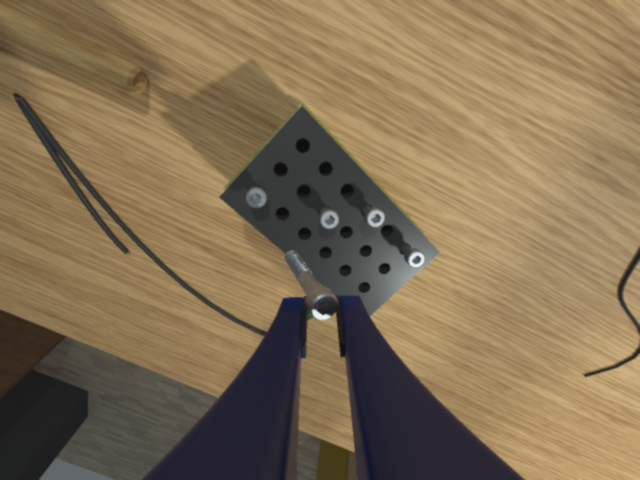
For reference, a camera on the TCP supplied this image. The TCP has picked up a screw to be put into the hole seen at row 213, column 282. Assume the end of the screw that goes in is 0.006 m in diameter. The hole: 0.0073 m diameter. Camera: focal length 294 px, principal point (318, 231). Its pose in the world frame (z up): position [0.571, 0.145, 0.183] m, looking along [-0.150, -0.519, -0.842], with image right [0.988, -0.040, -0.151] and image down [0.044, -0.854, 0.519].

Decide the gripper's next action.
Tilt the screw's rear end 14° left and 2° toward the camera, pivoting on its leading end. Move the screw 4.2 mm left and 10.0 mm toward the camera. Then slide it straight in.
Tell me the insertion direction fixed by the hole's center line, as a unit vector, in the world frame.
[-0.26, -0.24, -0.94]
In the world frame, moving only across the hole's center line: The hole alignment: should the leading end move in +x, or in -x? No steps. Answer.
-x
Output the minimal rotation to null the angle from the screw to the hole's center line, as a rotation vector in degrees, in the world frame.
[-3, -14, 4]
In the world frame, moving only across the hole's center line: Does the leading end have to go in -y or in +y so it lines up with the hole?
+y
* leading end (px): (291, 256)
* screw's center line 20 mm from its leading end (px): (305, 278)
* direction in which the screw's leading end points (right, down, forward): [-0.34, -0.32, 0.88]
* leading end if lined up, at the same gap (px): (281, 234)
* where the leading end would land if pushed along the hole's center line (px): (290, 231)
